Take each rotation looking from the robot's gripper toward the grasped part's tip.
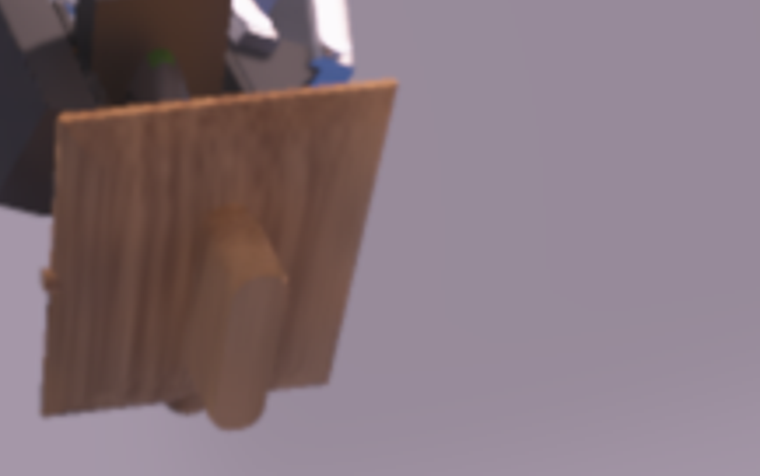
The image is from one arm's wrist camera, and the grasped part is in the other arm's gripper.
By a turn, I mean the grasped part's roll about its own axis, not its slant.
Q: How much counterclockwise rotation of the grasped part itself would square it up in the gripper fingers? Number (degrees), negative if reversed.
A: 24
